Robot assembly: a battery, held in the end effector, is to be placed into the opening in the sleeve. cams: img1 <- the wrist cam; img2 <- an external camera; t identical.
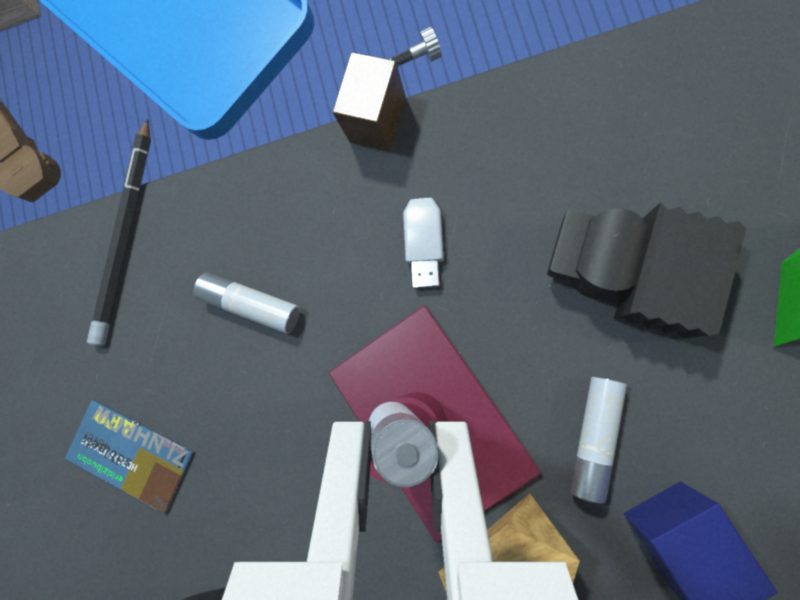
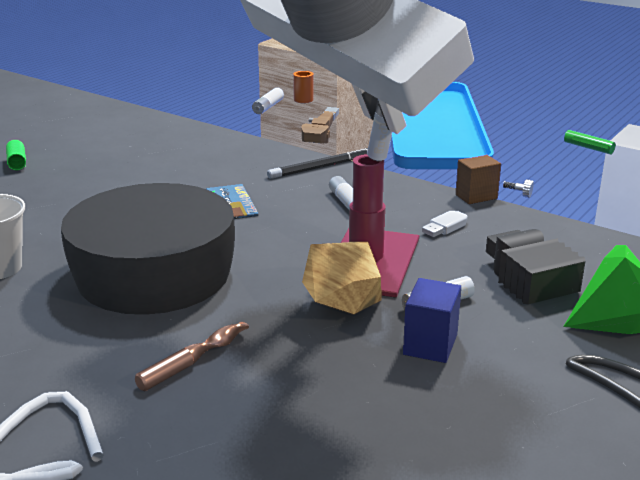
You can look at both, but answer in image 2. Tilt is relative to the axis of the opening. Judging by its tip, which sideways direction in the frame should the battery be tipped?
Right
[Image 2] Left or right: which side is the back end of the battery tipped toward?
Right
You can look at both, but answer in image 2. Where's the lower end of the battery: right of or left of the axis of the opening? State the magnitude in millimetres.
Right, 5.5 mm
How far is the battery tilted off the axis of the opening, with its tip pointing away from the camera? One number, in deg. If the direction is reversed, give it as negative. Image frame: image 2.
10
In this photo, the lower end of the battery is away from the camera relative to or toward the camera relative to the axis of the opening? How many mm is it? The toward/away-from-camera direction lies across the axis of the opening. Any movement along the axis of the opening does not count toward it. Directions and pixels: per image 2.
Away, 3.9 mm
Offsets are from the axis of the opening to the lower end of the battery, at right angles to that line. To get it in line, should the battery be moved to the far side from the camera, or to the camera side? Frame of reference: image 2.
To the camera side, 3.9 mm.
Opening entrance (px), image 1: (389, 446)
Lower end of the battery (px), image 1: (391, 425)
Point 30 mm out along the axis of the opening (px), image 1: (370, 464)
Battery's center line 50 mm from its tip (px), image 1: (405, 453)
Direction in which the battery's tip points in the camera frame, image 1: [-0.08, 0.11, 0.99]
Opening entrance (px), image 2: (368, 160)
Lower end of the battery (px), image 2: (376, 155)
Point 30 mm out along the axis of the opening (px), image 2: (369, 119)
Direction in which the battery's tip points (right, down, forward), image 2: [-0.14, 0.78, 0.61]
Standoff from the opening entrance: 2.5 mm
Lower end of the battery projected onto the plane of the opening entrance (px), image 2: (376, 158)
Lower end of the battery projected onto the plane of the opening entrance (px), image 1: (393, 424)
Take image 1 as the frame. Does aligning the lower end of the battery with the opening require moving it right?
No
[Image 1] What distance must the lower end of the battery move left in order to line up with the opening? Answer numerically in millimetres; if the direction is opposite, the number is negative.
1.0
